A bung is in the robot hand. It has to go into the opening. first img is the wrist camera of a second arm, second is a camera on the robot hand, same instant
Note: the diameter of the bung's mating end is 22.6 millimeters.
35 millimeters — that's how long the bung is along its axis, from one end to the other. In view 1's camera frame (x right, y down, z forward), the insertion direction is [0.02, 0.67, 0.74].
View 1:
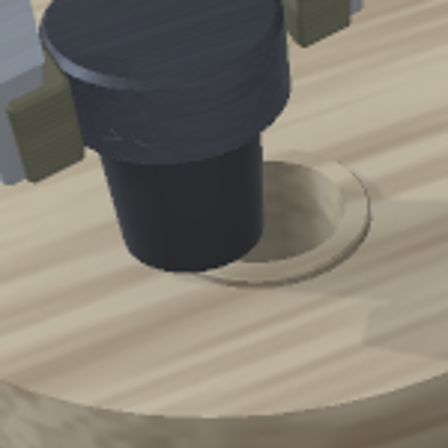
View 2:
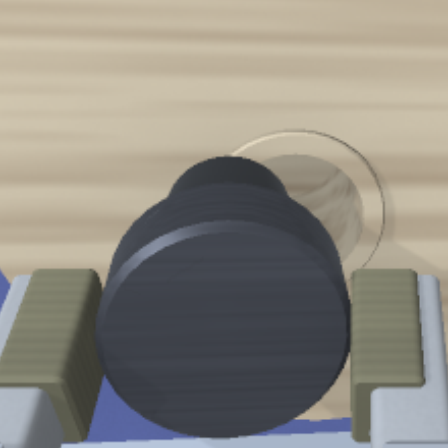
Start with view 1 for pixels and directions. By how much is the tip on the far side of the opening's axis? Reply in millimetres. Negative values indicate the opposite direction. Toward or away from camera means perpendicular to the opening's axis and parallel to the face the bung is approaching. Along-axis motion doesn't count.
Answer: -2.2
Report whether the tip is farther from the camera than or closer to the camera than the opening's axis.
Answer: Closer
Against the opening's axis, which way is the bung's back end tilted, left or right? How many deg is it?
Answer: 0 degrees
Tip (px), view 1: [193, 227]
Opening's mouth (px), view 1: [264, 210]
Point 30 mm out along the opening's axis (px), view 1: [242, 29]
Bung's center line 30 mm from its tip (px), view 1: [165, 45]
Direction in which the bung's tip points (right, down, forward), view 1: [0.01, 0.68, 0.74]
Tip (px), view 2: [228, 213]
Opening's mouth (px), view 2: [293, 220]
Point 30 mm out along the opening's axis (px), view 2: [307, 324]
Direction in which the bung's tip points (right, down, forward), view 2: [-0.14, -0.35, 0.93]
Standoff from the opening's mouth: 0.2 mm
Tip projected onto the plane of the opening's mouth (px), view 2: [228, 213]
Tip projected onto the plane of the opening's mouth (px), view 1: [193, 228]
